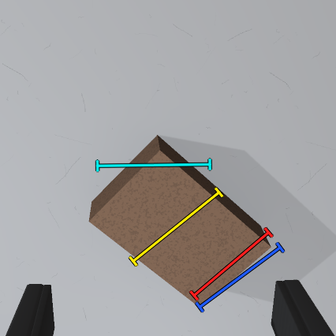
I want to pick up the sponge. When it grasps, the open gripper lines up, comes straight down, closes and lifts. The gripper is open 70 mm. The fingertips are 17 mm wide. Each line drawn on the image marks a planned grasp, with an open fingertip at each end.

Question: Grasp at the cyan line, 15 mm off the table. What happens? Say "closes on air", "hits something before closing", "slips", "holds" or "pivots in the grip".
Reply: slips
